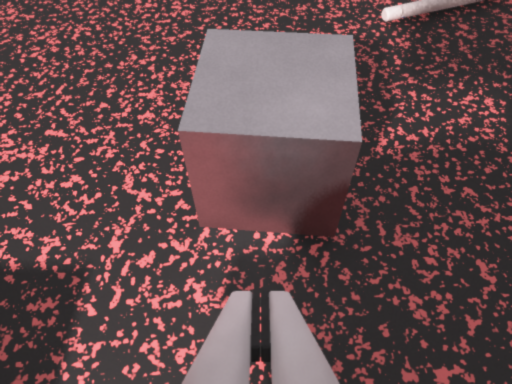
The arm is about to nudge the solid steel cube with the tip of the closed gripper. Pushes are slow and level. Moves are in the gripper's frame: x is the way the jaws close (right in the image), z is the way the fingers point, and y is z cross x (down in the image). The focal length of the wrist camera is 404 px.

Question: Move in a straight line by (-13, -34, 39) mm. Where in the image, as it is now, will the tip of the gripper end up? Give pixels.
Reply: (225, 169)

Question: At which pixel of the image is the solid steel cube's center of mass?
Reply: (272, 135)

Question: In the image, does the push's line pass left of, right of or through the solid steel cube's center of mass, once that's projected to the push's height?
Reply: Left of it

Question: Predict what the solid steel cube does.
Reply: It slides, and turns clockwise by about 25° (seen from above).
